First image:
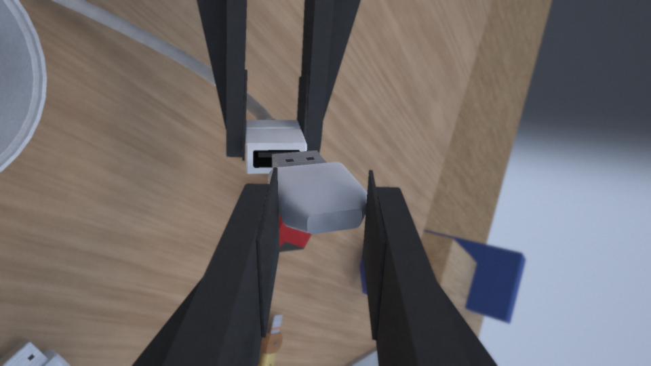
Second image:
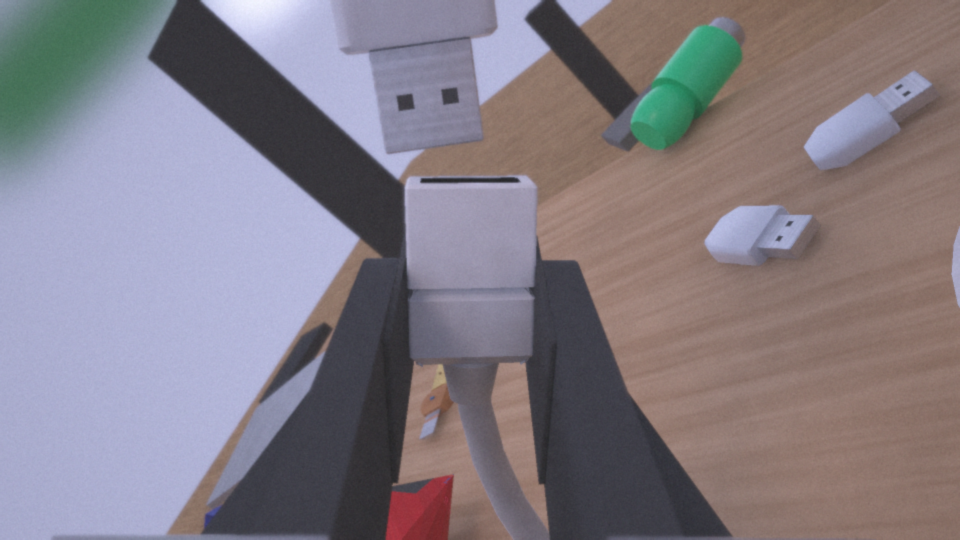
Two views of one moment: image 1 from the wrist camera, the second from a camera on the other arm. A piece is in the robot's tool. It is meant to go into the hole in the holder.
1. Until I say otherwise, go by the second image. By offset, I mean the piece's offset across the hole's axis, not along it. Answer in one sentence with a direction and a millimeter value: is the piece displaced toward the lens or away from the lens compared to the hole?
It is displaced 1.4 mm toward the lens.
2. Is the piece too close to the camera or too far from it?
Too close
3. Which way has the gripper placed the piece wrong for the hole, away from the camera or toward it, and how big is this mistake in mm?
Toward the camera, 1.4 mm.
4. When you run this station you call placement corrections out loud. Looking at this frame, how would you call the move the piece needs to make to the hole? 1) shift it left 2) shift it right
2
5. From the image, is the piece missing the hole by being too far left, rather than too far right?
Yes
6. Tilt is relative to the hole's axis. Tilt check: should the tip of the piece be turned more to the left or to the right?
left
